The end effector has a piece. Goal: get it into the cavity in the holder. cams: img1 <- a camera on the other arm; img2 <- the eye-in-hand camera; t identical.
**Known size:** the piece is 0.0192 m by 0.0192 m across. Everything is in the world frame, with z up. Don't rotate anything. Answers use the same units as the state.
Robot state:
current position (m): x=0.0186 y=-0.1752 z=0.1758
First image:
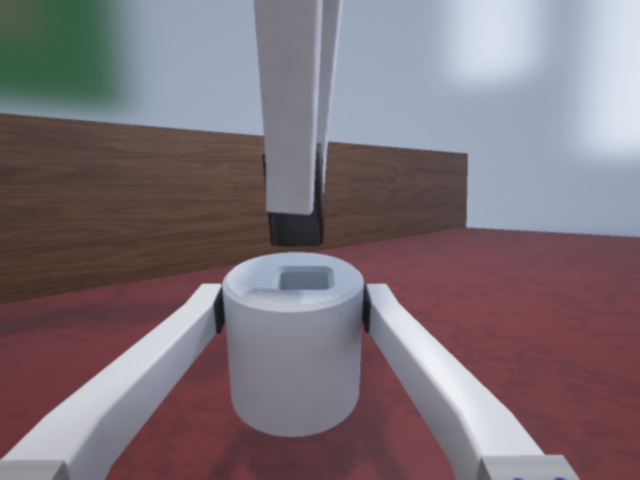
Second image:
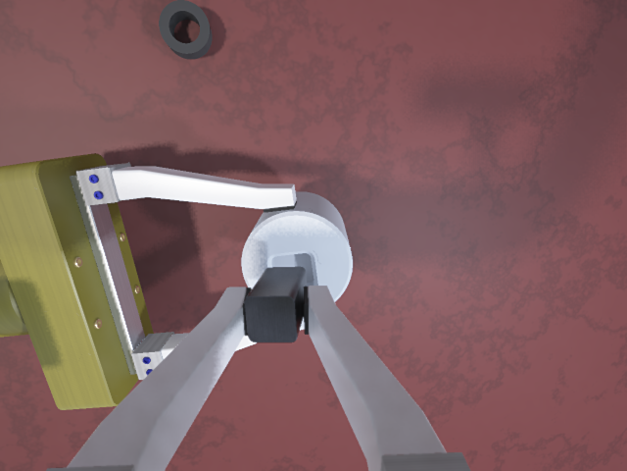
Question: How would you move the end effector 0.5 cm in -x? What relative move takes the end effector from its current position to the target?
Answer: x=-0.0050 y=0.0000 z=0.0000
